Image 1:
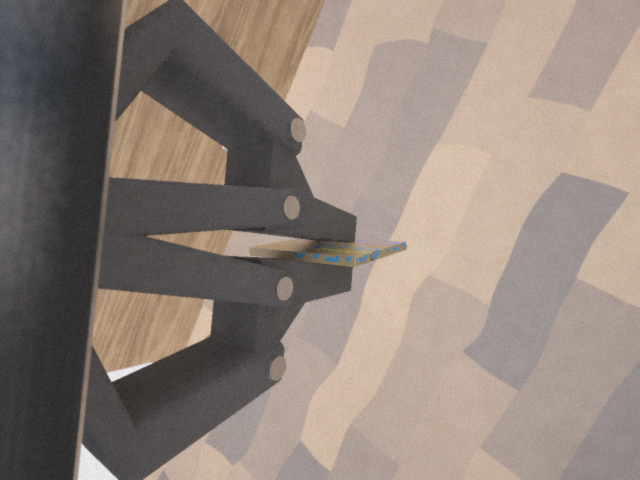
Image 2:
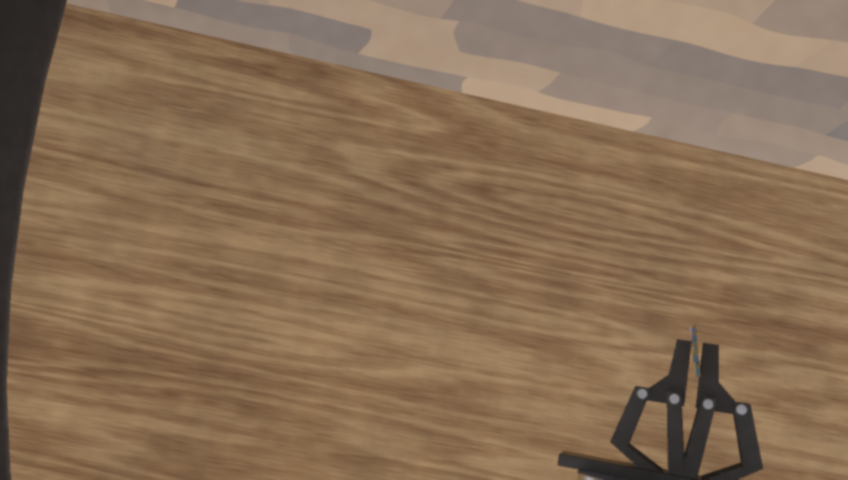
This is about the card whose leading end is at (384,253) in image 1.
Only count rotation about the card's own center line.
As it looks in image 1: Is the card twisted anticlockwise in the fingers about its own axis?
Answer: Yes
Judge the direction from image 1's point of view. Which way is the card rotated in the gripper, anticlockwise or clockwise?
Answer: Anticlockwise
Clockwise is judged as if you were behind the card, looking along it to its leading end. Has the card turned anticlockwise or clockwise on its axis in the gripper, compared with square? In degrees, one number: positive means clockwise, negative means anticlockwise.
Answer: 11
